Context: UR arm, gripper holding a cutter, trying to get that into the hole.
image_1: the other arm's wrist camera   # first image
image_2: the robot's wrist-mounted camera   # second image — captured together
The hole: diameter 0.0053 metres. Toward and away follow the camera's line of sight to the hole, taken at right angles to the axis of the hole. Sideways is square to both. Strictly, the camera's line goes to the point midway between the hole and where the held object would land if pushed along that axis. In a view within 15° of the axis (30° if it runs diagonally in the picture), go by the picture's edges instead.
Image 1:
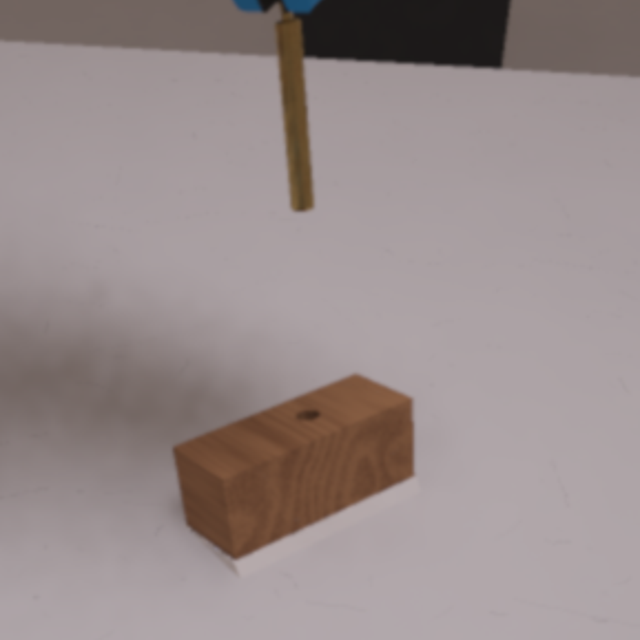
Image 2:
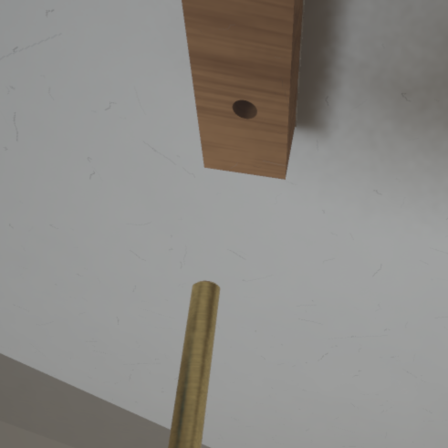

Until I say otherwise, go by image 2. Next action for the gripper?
Tilt the cutter's tail end 6 degrees left and 3 degrees toward the camera, pivoting on its leading end. Move the cutter 1 mm left and 3 mm toward the camera. Then slide it straight in.
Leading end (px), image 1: [303, 210]
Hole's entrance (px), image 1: [307, 415]
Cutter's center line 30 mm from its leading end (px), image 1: [288, 35]
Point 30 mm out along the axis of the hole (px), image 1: [295, 279]
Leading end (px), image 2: [206, 285]
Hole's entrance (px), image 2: [244, 109]
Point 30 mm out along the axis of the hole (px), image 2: [216, 217]
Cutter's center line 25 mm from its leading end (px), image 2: [187, 429]
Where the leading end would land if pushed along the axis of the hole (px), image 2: [248, 122]
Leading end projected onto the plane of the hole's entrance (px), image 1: [319, 408]
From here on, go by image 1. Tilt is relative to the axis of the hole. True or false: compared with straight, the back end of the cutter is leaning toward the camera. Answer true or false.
false
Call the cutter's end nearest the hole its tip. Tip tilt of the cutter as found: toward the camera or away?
As found, the tip is tilted 6° toward the camera.
